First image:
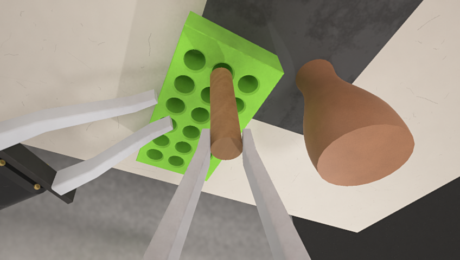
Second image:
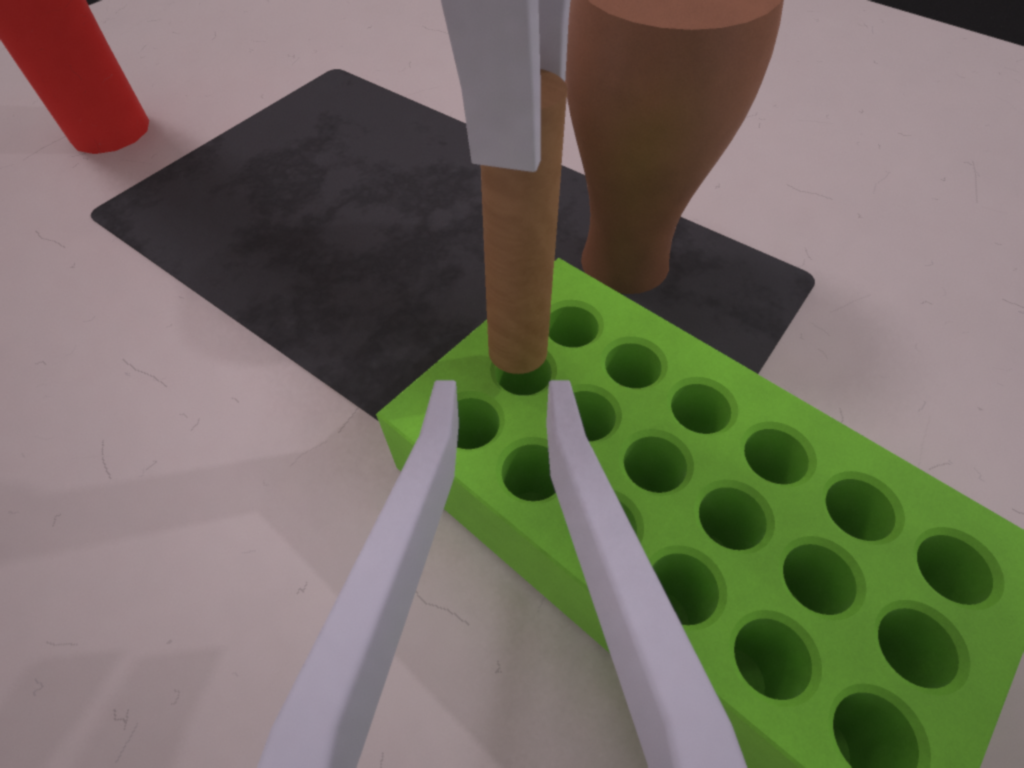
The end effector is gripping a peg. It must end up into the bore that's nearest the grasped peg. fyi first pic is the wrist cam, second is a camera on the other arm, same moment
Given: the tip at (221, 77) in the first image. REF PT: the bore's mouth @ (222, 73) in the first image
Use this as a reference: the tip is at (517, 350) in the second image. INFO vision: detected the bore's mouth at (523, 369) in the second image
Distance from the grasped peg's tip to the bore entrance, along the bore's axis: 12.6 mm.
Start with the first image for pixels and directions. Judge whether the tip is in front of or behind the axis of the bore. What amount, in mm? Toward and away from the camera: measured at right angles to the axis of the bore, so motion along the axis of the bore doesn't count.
In front, 2 mm
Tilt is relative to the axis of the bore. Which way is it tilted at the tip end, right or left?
left
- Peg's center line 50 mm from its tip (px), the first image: (223, 107)
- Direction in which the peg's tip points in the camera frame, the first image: [-0.07, -0.66, 0.75]
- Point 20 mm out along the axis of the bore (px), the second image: (523, 337)
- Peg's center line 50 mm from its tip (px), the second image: (519, 245)
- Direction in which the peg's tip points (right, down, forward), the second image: [0.00, 0.61, 0.79]
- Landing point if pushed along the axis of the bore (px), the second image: (518, 370)
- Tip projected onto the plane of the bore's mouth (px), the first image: (221, 71)
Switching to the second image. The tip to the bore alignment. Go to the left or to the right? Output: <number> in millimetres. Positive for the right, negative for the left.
2
